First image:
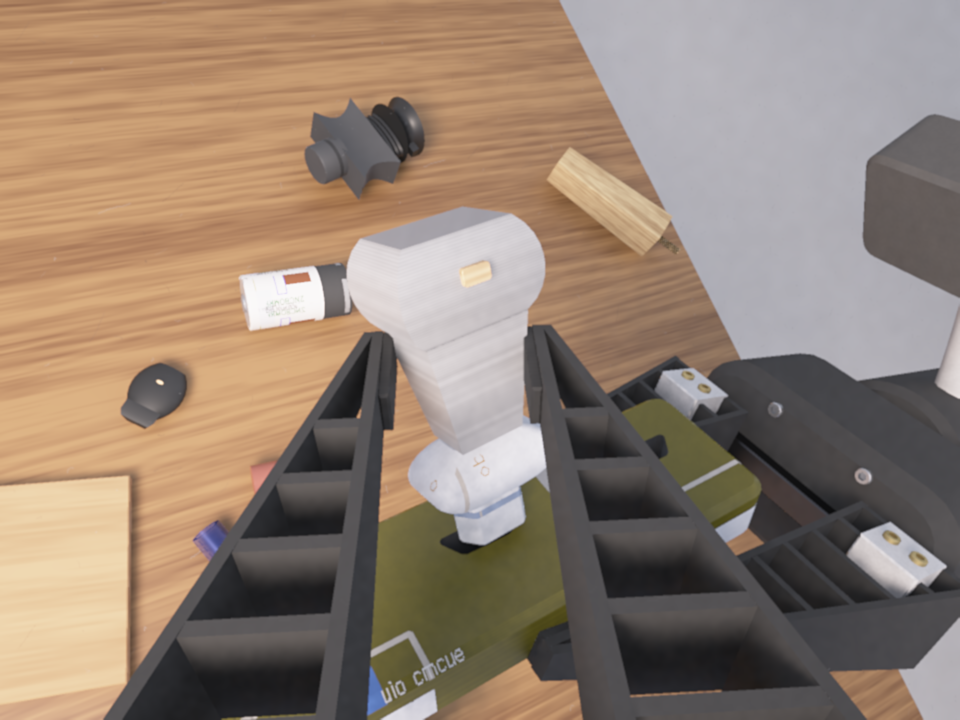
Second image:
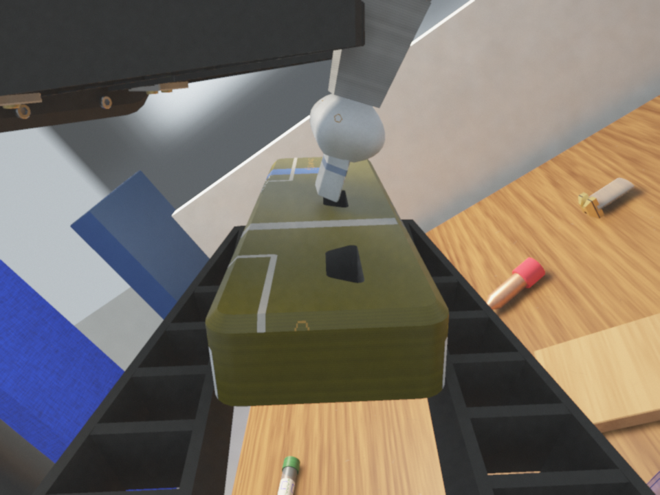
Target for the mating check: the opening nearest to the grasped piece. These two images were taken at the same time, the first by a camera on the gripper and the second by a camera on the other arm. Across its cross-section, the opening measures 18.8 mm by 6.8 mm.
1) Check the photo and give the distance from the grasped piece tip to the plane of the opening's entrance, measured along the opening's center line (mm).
3
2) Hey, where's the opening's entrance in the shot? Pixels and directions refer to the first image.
[481, 533]
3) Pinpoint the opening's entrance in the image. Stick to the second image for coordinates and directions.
[334, 198]
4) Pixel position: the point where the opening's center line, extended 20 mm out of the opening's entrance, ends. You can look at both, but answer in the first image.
[480, 474]
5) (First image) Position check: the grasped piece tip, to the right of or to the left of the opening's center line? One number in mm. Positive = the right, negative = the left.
4
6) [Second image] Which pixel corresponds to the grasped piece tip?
[325, 191]
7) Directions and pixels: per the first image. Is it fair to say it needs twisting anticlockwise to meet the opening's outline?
No
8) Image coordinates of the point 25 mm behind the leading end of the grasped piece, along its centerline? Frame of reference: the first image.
[478, 432]
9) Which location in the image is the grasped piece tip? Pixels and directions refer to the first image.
[498, 528]
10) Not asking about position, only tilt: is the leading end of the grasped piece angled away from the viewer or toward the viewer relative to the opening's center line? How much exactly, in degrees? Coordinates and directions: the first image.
16° toward
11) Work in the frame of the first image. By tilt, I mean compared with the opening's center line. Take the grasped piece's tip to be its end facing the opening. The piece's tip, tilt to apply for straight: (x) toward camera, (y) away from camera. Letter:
y
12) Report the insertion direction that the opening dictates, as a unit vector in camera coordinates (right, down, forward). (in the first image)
[0.01, 0.77, 0.63]
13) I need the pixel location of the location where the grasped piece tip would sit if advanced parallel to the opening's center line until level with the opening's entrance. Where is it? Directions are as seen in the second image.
[325, 201]
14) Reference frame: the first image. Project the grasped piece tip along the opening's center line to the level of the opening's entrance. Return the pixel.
[498, 536]
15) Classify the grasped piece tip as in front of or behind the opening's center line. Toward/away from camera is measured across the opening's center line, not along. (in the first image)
In front
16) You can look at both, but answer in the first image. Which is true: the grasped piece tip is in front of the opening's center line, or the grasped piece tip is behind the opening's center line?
In front
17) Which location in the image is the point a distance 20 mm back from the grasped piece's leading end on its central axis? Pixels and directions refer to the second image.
[346, 120]
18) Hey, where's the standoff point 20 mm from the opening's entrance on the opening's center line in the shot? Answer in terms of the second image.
[332, 126]
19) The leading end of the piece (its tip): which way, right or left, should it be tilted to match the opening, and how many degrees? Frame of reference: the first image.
Left, 10°
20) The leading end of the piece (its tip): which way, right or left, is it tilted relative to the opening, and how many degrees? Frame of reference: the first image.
Right, 10°
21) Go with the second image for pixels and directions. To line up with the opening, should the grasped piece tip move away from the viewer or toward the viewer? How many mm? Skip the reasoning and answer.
3 mm away
